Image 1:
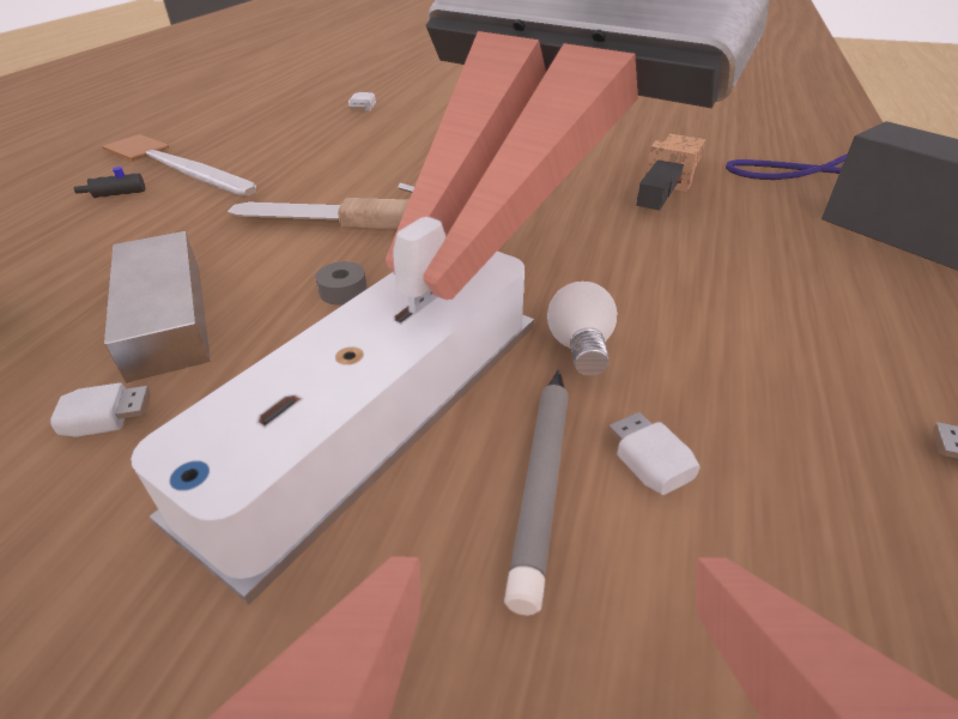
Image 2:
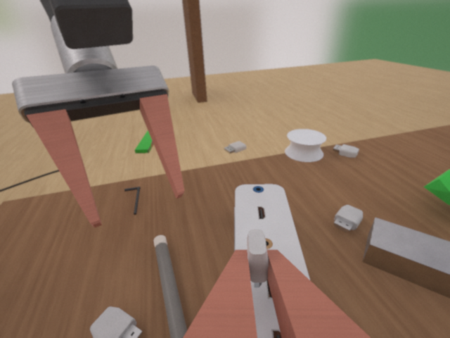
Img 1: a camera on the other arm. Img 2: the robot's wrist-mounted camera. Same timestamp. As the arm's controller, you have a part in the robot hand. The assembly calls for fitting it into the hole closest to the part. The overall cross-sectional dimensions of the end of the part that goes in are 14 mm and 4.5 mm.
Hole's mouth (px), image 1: [408, 311]
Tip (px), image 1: [422, 303]
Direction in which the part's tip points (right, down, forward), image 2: [0.08, 0.84, 0.54]
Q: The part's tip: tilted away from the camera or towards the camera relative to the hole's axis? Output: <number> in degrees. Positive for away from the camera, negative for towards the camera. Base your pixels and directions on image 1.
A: +2
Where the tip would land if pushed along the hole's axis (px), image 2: [256, 284]
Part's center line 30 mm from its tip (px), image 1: [419, 229]
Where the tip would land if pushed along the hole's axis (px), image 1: [424, 320]
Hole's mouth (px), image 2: [271, 285]
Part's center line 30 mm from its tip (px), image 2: [256, 241]
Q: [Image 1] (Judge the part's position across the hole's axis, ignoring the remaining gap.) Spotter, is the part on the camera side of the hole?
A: Yes
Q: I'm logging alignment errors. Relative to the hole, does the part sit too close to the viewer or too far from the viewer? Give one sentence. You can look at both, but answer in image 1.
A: It sits too close to the viewer.
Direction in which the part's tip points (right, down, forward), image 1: [-0.03, 0.75, 0.66]
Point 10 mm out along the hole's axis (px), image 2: [272, 275]
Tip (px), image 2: [257, 276]
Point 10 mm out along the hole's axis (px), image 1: [405, 289]
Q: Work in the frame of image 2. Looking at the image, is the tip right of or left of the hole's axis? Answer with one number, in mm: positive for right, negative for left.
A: -8.6
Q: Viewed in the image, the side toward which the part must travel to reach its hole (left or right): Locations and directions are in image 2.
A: Right
